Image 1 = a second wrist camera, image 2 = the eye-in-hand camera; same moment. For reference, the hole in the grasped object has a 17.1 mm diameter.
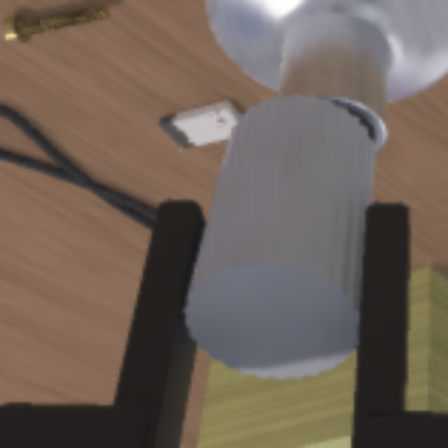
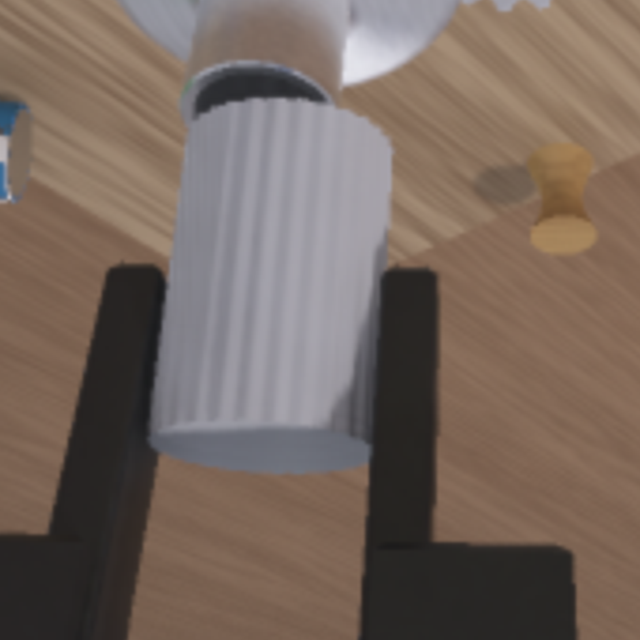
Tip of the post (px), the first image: [329, 134]
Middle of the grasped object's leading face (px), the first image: [301, 152]
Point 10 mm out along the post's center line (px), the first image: [323, 192]
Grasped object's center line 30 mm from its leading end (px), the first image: [274, 320]
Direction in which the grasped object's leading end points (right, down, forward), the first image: [0.03, -0.63, 0.78]
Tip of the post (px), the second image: [258, 117]
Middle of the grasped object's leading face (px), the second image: [290, 146]
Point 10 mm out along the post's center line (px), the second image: [247, 195]
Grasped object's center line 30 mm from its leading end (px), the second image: [263, 442]
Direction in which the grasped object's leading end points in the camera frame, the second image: [0.03, -0.90, 0.43]
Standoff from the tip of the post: 3.6 mm
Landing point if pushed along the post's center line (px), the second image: [293, 120]
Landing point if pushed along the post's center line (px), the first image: [304, 132]
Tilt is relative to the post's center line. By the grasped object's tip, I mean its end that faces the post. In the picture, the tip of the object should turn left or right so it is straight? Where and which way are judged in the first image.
left
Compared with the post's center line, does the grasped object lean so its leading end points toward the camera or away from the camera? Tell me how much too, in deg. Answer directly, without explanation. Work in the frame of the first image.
Away, 13 degrees
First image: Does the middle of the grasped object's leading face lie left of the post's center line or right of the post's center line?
Left
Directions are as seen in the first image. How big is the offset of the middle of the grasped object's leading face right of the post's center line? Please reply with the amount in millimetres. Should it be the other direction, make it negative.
-3.6
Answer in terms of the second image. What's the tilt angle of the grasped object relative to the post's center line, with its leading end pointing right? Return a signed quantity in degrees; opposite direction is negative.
-2
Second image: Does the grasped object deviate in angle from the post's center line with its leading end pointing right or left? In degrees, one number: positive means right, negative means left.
-2
